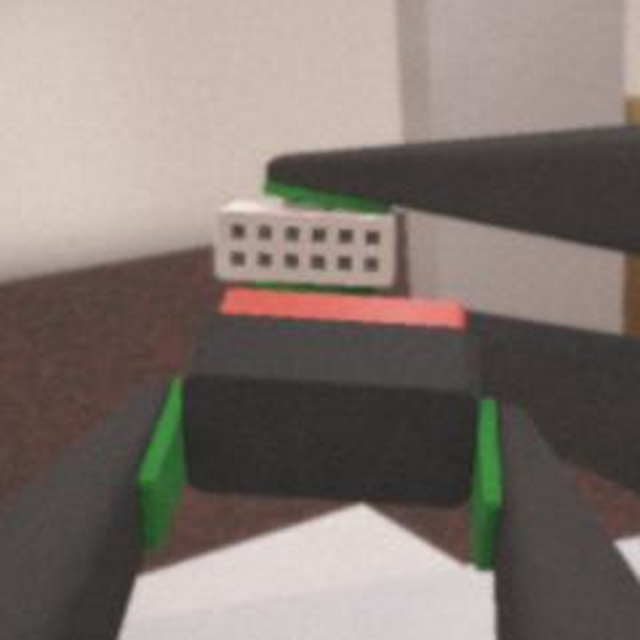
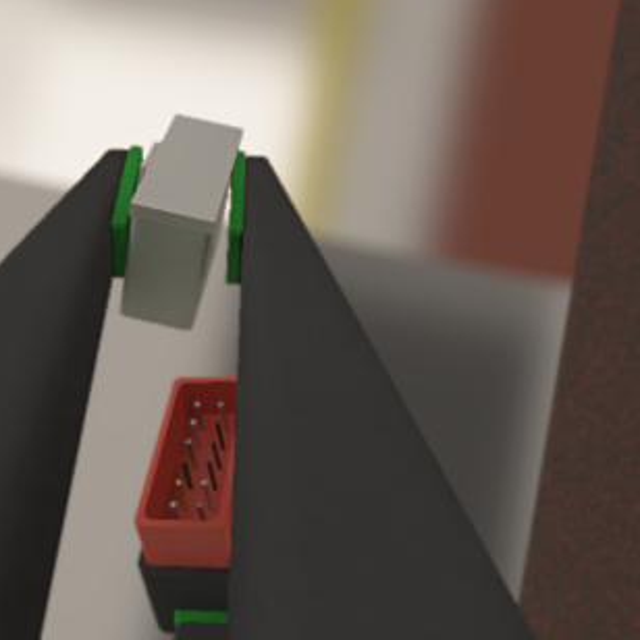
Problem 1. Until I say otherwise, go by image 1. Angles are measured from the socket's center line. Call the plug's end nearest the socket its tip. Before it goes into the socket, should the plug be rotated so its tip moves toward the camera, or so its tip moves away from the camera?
It should be rotated so its tip moves away from the camera.
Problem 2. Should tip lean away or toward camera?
away
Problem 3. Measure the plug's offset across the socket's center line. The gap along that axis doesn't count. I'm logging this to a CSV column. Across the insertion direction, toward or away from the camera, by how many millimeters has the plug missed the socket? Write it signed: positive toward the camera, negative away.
-2
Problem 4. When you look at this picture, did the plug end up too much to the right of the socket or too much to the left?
left
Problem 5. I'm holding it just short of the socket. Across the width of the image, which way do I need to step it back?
To the right.
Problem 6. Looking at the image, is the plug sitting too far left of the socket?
Yes
